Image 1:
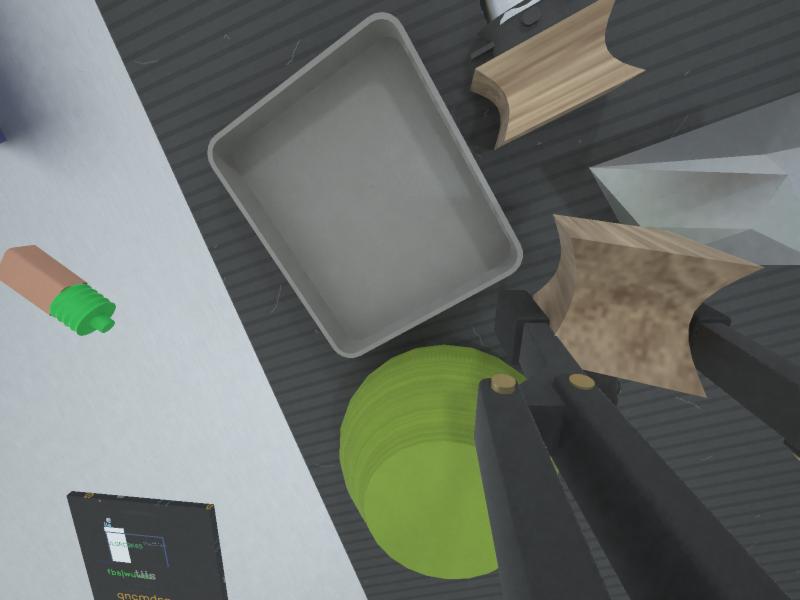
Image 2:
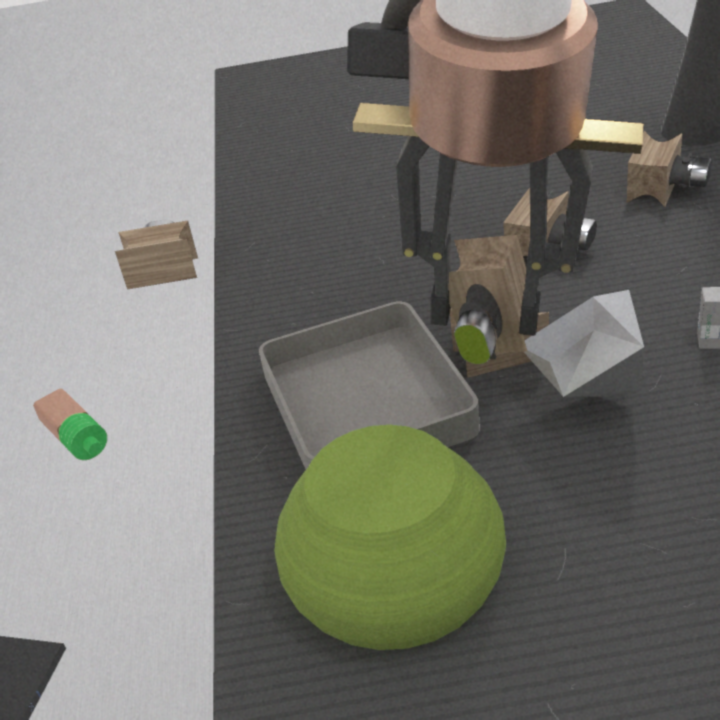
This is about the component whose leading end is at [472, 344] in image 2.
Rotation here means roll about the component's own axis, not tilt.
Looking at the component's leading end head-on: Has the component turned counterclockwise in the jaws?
Yes
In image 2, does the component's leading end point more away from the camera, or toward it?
Toward
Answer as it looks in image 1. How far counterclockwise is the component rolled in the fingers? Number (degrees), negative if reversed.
-17
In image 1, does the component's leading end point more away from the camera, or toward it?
Away
